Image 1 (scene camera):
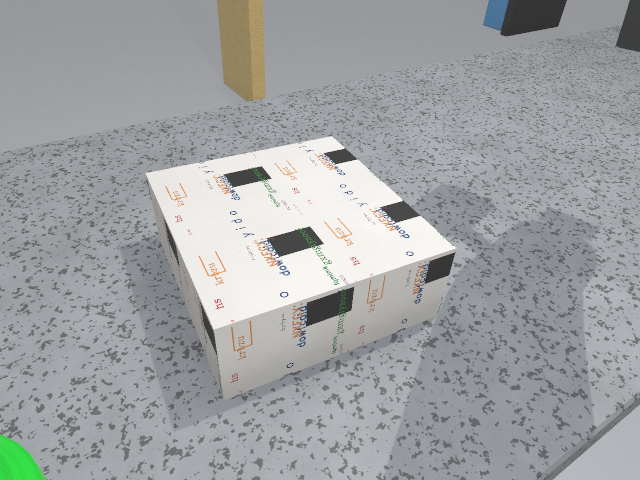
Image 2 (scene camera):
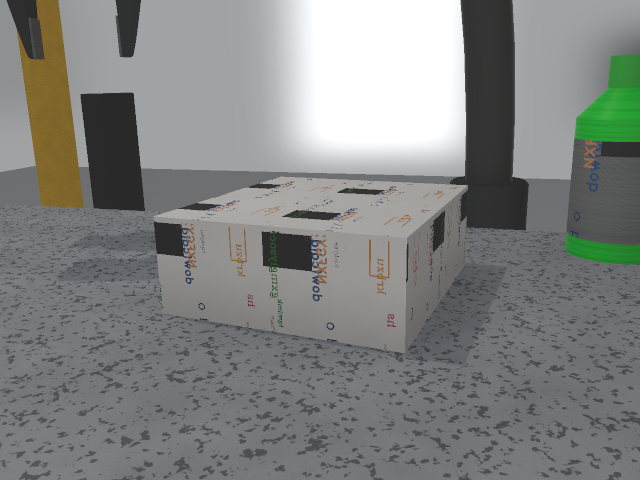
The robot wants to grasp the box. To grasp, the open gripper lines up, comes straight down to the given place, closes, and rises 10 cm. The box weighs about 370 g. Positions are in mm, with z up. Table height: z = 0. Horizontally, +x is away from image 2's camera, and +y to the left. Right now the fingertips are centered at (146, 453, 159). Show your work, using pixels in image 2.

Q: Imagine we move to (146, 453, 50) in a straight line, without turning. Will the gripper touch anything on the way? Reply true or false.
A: Path of the gripper's tip: (81, 58) to (96, 187)
Height above the table: 159 mm to 50 mm
Nothing is in the way.
Answer: false
